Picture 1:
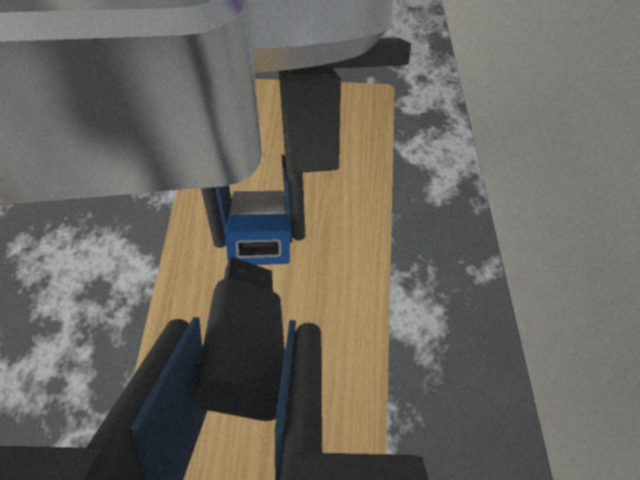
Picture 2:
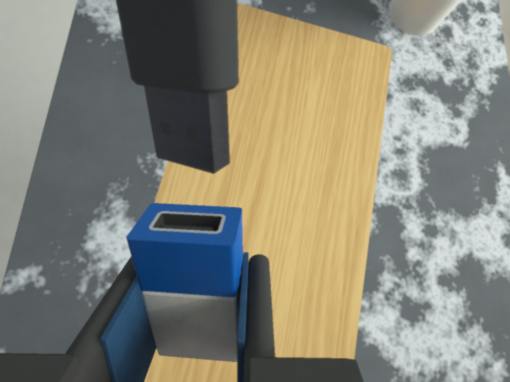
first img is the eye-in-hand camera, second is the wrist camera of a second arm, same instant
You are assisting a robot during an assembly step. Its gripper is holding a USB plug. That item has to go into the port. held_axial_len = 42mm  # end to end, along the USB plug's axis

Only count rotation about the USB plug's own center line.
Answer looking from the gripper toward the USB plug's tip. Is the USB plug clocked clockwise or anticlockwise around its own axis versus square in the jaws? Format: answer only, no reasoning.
Clockwise

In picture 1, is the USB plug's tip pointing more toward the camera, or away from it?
Away

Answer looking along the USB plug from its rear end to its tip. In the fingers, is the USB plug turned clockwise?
Yes

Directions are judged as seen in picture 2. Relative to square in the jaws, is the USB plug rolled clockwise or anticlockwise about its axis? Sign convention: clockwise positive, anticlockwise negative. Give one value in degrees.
25

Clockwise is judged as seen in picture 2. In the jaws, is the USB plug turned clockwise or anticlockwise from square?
Clockwise
